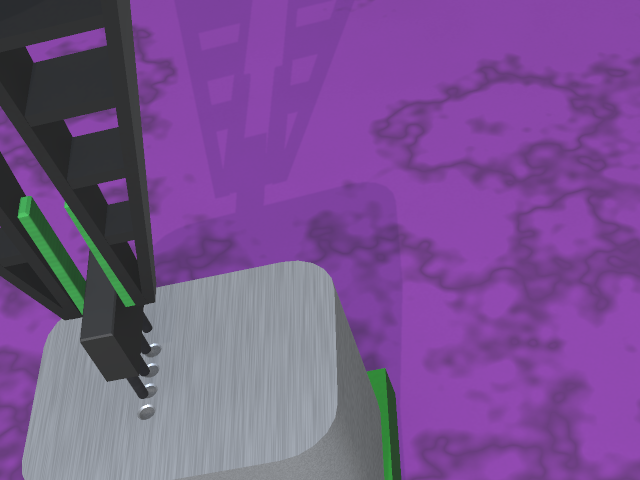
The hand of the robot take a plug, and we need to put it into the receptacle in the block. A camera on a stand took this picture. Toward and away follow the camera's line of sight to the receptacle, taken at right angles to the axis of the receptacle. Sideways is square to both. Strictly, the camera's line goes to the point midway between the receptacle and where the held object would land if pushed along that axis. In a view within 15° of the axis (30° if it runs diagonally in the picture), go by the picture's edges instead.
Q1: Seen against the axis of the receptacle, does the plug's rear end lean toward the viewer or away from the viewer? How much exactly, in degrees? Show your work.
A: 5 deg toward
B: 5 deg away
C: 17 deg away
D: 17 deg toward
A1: If it were straight, the plug would be seen about 47° from end-on
It's seen about 42° from end-on
Its rear end leans 47 - 42 = 5° toward the viewer, so its leading end points away from the viewer
So: A
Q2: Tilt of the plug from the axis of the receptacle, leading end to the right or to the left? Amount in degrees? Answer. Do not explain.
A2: 2 deg right
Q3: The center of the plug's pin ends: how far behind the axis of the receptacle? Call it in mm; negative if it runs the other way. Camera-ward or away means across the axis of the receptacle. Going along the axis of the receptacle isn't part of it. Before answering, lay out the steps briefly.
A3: Leading end at (145, 361), receptacle at (149, 380)
Gap along the axis ≈ 2.9 mm
Pushed straight in, it lands at (150, 370)
Its miss has a component of 8.0 px away from the viewer
Scale that way ≈ 3.67 px/mm
Offset = 8.0 / 3.67 = 2.2 mm
So: 2.2
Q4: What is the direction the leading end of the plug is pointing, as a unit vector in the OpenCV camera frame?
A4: [0.26, 0.63, 0.73]
